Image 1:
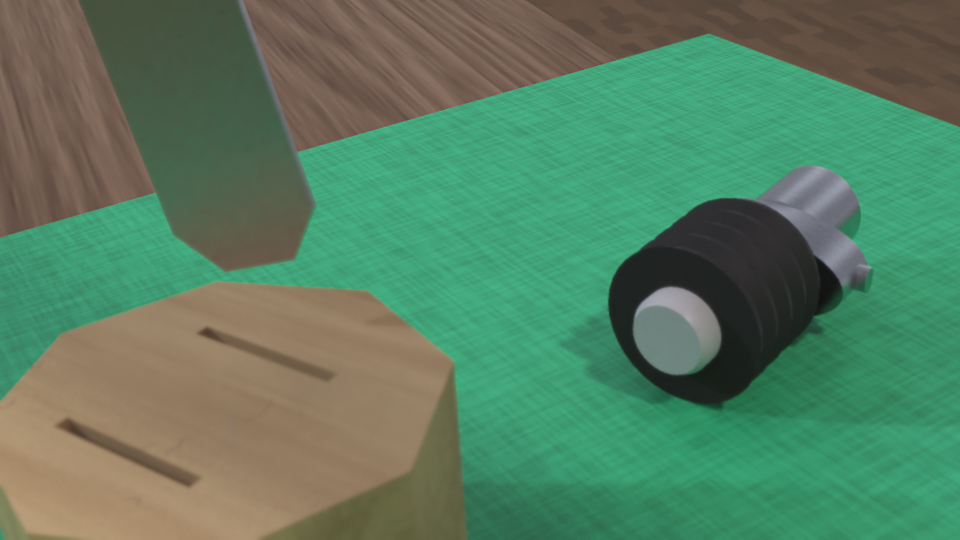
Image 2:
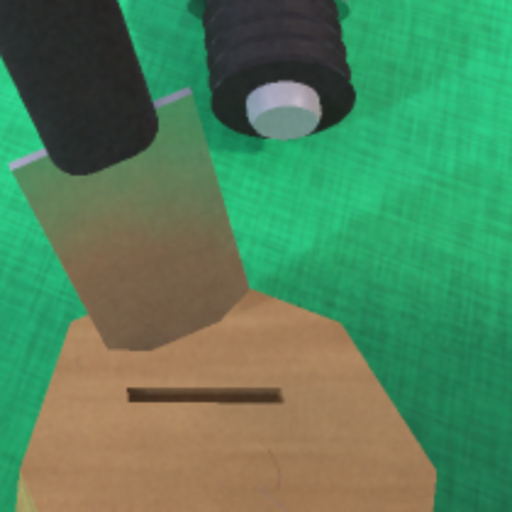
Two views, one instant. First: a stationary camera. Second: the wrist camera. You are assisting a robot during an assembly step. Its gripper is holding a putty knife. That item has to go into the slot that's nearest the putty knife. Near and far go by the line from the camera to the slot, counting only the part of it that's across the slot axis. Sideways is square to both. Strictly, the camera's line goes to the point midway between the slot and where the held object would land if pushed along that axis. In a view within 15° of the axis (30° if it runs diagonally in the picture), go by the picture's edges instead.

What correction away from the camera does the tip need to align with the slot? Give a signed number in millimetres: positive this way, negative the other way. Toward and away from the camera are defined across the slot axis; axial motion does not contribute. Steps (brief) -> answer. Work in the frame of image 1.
Image 1: tip at (260, 265), slot at (265, 353)
Image 2: tip at (184, 334), slot at (205, 395)
Let g be the gap along the axis, d the offset away from image 1's camera, and s the offset to the right in image 1
s ≈ 1.4 mm
In image 1 it looks 14.1 mm out along the axis: 0.85 g + 0.53 d = 14.1
In image 2 it looks -6.9 mm across the axis (right is positive): -0.97 d + 0.24 s = -6.9
Solving: g = 11.9 mm, d = 7.5 mm
Answer: -7.5

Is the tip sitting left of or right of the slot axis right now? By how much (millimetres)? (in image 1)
right, 1.4 mm

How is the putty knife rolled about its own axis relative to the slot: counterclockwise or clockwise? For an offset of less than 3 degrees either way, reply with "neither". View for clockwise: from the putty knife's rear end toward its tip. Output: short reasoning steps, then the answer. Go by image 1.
Across its tip, its midline runs from (226, 271) to (294, 259)
Matched to the slot, that would run from (233, 266) to (288, 264)
So it's rolled about 16° counterclockwise
Answer: counterclockwise

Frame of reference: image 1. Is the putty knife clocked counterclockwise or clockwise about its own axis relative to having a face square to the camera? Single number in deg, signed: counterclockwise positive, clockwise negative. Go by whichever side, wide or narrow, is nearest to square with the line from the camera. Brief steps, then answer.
Across its tip, its midline runs from (226, 271) to (294, 259)
Square to the camera, that would run from (220, 280) to (299, 251)
So it's rolled about 35° clockwise
Answer: -35

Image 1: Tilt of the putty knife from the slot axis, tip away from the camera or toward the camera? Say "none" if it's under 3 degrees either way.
toward

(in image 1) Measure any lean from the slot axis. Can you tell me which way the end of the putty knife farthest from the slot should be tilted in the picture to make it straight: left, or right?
Right
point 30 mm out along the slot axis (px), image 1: (238, 184)
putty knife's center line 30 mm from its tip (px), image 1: (193, 89)
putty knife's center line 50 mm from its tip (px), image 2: (131, 205)
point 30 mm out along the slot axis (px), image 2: (232, 327)
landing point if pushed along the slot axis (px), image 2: (176, 360)
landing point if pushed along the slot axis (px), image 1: (269, 328)

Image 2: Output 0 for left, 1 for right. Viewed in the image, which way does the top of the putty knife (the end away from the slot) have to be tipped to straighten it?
1

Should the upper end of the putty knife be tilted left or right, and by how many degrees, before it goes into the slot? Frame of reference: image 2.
Right, 15 degrees
